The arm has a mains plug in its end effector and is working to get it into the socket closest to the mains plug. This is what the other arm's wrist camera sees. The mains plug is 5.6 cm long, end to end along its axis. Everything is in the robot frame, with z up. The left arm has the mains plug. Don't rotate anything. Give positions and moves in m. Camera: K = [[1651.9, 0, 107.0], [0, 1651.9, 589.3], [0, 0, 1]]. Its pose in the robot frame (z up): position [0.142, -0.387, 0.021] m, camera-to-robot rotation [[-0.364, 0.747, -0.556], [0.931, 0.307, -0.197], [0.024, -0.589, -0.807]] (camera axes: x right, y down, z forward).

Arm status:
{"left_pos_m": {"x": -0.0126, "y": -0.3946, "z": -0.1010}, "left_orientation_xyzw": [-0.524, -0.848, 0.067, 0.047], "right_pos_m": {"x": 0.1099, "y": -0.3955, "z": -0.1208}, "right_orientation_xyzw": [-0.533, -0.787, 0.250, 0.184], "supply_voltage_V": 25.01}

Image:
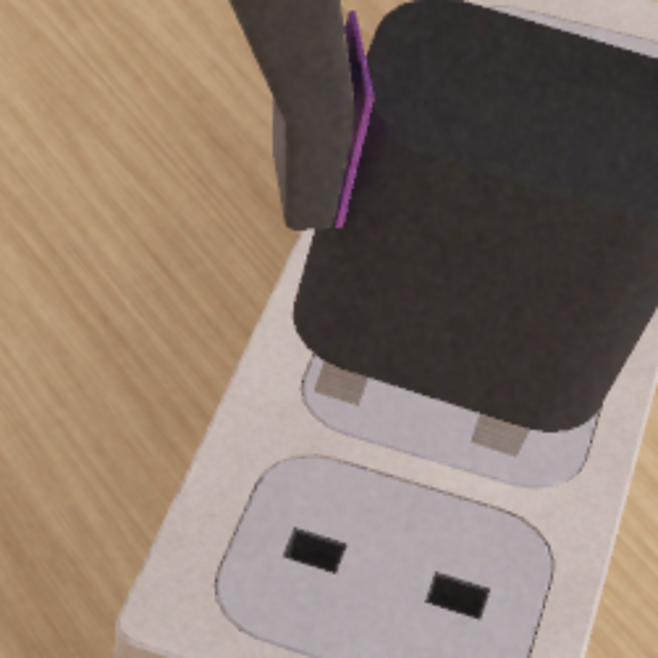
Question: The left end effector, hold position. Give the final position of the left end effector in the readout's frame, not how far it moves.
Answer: {"x": -0.0126, "y": -0.3946, "z": -0.1010}
